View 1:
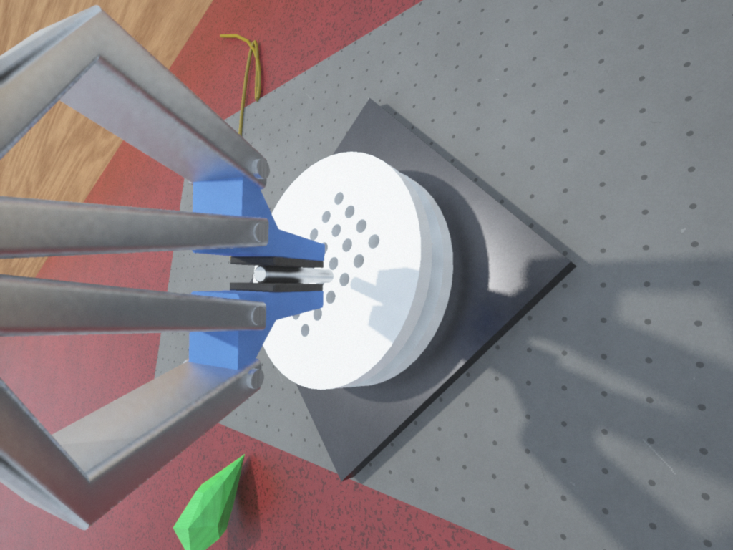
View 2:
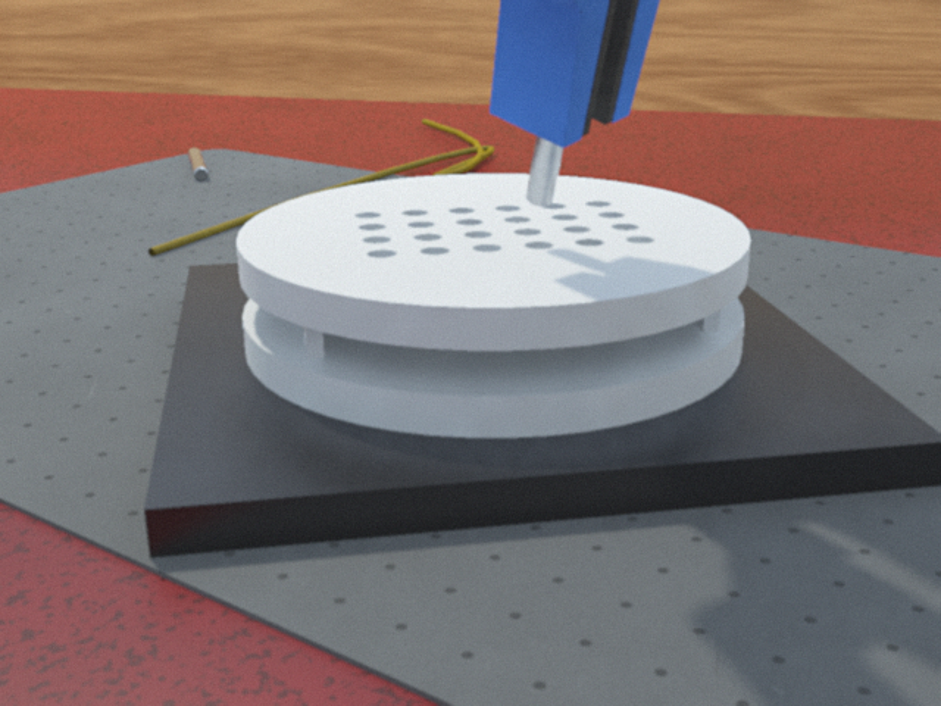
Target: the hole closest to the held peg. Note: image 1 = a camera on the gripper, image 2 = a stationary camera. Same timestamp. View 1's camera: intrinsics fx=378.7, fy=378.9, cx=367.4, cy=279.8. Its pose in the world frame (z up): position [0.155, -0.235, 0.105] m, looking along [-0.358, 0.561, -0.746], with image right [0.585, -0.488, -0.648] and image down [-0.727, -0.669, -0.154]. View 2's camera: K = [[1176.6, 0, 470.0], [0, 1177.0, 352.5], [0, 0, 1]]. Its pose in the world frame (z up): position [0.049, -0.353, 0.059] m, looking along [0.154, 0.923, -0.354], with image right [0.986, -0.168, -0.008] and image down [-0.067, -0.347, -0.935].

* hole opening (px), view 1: (344, 279)
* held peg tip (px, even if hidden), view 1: (328, 276)
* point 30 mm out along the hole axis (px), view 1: (281, 265)
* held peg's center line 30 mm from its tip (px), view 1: (277, 274)
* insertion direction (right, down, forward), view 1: [0.65, 0.15, 0.75]
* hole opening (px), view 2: (538, 245)
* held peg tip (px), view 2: (538, 200)
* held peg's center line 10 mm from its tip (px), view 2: (547, 152)
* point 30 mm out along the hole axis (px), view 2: (541, 80)
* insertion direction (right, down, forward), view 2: [0.01, 0.94, 0.35]
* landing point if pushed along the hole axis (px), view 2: (538, 245)
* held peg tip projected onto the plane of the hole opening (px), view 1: (344, 279)

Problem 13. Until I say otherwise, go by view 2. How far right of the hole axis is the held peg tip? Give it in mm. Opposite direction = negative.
-0.1

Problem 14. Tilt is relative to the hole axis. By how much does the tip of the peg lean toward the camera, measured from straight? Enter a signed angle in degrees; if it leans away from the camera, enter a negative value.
-16°

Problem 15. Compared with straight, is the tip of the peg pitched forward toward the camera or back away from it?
The tip is pitched back away from the camera.

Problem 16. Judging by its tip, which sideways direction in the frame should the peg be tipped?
Right

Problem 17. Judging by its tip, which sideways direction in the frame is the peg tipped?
Left
